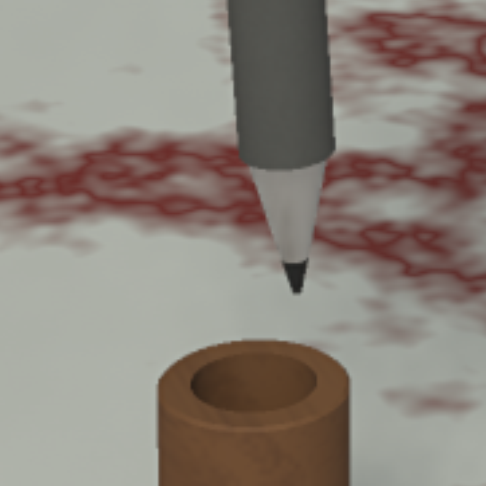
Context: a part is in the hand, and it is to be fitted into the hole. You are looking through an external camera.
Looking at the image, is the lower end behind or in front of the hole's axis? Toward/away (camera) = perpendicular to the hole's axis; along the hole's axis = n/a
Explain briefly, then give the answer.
Lower end at (297, 291), hole at (254, 382)
Gap along the axis ≈ 8.5 mm
Pushed straight in, it lands at (297, 367)
Its miss has a component of 13.5 px away from the viewer
Scale that way ≈ 4.73 px/mm
Offset = 13.5 / 4.73 = 2.9 mm
Final answer: Behind
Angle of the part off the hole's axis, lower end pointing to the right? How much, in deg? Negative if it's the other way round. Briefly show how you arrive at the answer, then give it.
Lower end at (297, 291)
30 mm back along its center line: (277, 13)
If it were straight, that would be at (296, 14)
The difference has a component of 18.6 px to the left
At about 10.45 px/mm, that's 18.6 / 10.45 = 1.8 mm
Its top leans asin(1.8 / 30) = 3° that way, so its lower end points to the right
Final answer: 3
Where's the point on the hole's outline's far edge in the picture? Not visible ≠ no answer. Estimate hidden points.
(254, 352)
